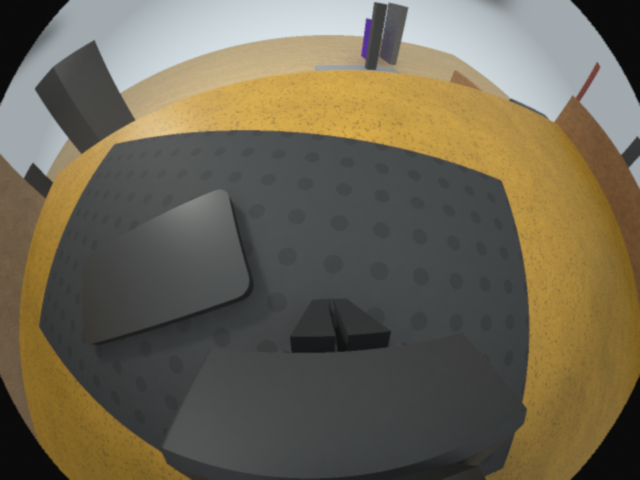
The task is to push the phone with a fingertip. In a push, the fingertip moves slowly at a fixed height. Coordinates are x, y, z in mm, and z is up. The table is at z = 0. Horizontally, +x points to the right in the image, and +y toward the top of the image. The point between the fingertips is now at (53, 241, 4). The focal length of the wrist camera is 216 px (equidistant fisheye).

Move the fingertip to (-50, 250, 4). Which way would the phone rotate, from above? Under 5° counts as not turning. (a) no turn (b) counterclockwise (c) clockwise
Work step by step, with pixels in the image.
The push goes from (329, 302) to (168, 277).
In the image, it goes mostly left.
The center of mass is at (141, 275).
The push's line passes through the center of mass.
Pushing left, through the center of mass, slides it with almost no turn.
Answer: a
